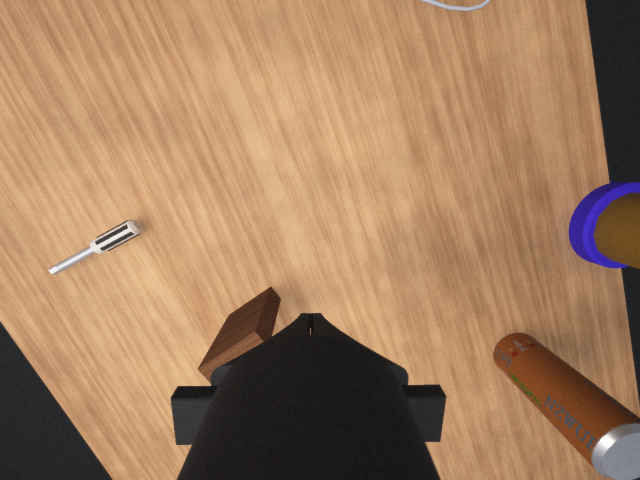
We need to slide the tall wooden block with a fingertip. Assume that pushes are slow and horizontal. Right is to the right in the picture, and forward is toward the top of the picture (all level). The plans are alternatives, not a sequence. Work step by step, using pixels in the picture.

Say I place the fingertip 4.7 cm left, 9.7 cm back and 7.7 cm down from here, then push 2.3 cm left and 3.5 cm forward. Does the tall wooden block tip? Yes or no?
Center of mass: [245, 328]
Path: [258, 377] to [228, 341]
The push is 8.4 cm up, and the edge of the base is 0.9 cm past the center of mass.
Tipping takes table friction over about 0.1, and most tables have more.
Answer: Yes

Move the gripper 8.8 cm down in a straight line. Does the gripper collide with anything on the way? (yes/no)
Path of the gripper's tip: [311, 317] to [311, 266]
Height above the table: 16.1 cm to 7.3 cm
Nothing is in the way.
Answer: no

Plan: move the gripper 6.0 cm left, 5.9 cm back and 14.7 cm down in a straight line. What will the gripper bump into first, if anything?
Path of the gripper's tip: [311, 317] to [256, 301]
Height above the table: 16.1 cm to 1.4 cm
After 11.1 cm, a finger hits the tall wooden block at [254, 331].
Answer: The tall wooden block

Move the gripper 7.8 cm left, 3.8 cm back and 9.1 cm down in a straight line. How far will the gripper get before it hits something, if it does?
Path of the gripper's tip: [311, 317] to [221, 307]
Height above the table: 16.1 cm to 7.0 cm
Nothing is in the way.
Answer: All the way
